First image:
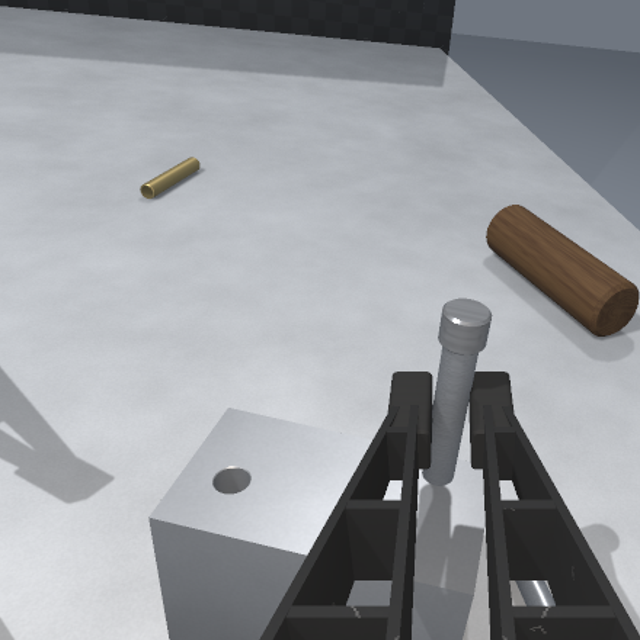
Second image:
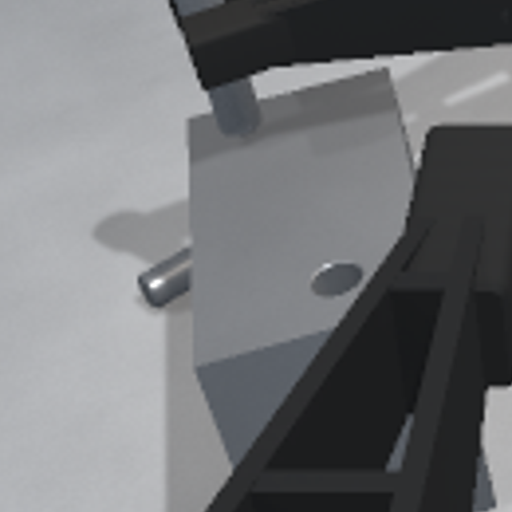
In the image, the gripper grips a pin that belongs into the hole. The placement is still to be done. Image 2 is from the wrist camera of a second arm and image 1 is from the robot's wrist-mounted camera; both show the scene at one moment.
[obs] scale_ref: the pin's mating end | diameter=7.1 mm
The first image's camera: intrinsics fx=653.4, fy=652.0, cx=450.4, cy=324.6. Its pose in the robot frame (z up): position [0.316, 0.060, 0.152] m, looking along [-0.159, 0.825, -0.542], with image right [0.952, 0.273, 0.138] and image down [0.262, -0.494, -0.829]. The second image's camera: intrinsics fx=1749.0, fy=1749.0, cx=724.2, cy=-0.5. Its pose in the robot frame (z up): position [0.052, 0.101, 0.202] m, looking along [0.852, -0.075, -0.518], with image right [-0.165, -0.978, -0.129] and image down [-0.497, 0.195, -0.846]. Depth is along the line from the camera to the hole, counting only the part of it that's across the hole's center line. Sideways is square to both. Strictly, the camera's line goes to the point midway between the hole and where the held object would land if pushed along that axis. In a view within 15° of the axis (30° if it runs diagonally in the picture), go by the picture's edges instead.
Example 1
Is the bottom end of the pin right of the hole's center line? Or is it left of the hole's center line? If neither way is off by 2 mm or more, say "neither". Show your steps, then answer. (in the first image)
Tip at [437, 475], hole at [232, 479]
Gap along the axis ≈ 3.3 mm
Pushed straight in, it lands at [435, 486]
Its miss has a component of 203.8 px right
Scale that way ≈ 4.67 px/mm
Offset = 203.8 / 4.67 = 43.6 mm
Answer: Right
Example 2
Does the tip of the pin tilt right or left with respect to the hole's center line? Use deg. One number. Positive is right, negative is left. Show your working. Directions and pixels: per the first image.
Tip at [437, 475]
30 mm back along its center line: [457, 367]
If it were straight, that would be at [457, 367]
The difference has a component of 0.0 px right
At about 5.06 px/mm, that's 0.0 / 5.06 = 0.0 mm
Its top leans asin(0.0 / 30) = 0° that way
Answer: 0
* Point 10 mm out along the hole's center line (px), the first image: [229, 445]
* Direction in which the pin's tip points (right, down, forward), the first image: [-0.14, 0.83, 0.54]
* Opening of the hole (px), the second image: [336, 278]
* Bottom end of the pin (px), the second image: [242, 125]
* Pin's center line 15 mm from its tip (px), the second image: [216, 49]
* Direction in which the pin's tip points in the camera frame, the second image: [0.13, 0.85, 0.52]
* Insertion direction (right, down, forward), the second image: [0.13, 0.85, 0.52]
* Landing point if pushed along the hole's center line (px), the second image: [247, 142]
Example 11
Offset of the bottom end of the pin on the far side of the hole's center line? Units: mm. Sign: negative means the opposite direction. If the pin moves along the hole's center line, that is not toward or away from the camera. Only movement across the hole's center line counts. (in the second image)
+43.2
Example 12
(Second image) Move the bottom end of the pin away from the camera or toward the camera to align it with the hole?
Toward
